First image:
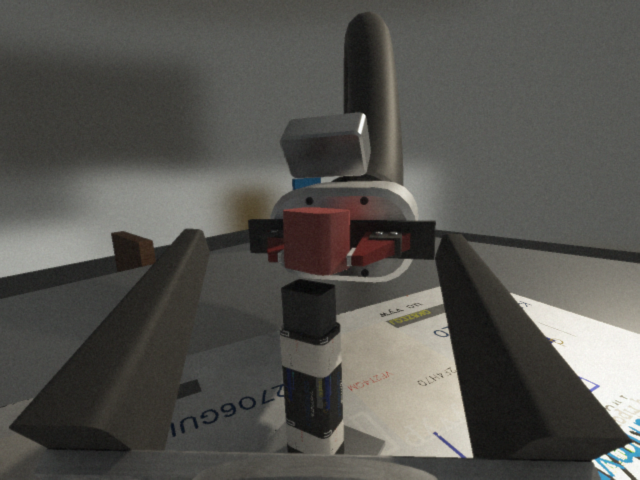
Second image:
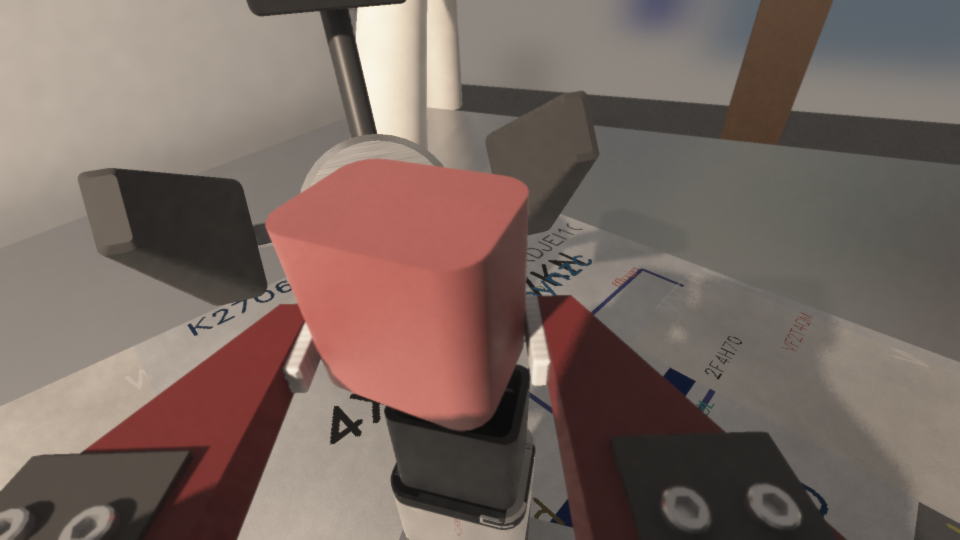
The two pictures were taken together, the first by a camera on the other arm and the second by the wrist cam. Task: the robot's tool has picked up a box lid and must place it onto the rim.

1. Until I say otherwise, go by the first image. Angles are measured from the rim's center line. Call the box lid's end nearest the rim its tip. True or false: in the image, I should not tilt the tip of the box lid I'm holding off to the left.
True
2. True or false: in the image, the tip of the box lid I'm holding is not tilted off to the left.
False
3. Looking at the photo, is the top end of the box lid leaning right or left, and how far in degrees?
Right, 2°
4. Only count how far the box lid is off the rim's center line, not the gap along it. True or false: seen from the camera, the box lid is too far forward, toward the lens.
True
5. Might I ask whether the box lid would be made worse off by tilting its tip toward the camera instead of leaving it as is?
Yes
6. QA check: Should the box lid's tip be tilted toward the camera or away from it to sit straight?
The tip should be tilted 2° away from the camera.
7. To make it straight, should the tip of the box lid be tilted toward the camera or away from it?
The tip should be tilted 2° away from the camera.
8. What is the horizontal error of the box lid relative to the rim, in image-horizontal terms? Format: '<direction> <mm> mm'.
right 4.7 mm
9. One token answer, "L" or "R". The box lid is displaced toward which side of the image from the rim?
R
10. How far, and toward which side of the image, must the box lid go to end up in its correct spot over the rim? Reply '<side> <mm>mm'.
left 4.7mm
